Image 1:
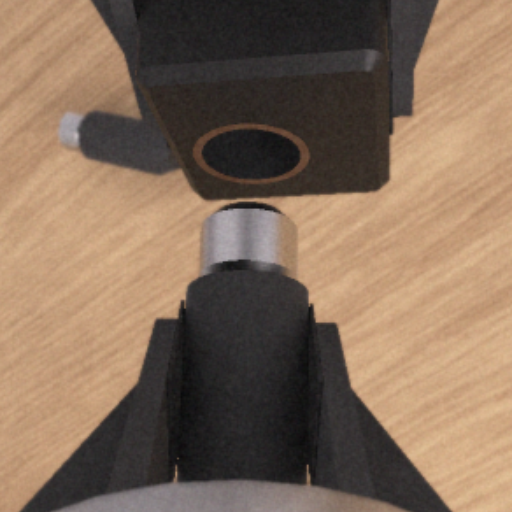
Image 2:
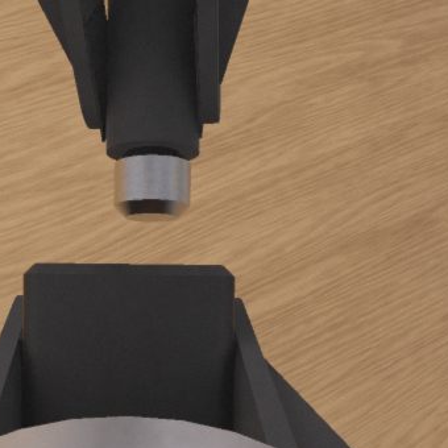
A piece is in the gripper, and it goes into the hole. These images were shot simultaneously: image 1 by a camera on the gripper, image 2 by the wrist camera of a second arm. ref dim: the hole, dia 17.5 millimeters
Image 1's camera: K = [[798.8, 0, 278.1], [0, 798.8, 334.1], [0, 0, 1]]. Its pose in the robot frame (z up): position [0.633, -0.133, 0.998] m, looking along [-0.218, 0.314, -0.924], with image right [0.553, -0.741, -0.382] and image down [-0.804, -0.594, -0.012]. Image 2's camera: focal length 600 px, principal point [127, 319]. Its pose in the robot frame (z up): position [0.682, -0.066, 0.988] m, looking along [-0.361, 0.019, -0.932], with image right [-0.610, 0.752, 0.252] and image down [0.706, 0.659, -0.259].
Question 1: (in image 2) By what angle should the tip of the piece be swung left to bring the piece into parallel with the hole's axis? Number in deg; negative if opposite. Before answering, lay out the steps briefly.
Tip at [151, 217]
30 mm back along its center line: [153, 79]
If it were straight, that would be at [153, 79]
The difference has a component of 0.0 px right
At about 4.6 px/mm, that's 0.0 / 4.6 = 0.0 mm
Its back end leans asin(0.0 / 30) = 0° that way
=> 0
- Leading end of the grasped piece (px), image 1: [249, 217]
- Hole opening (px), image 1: [251, 155]
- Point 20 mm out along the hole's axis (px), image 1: [248, 260]
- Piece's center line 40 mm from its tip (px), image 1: [243, 448]
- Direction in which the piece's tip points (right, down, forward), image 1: [0.01, -0.95, 0.30]
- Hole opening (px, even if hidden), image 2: [151, 272]
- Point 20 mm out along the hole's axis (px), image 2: [152, 180]
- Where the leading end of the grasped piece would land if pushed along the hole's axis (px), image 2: [151, 272]
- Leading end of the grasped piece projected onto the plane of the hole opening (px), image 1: [251, 155]
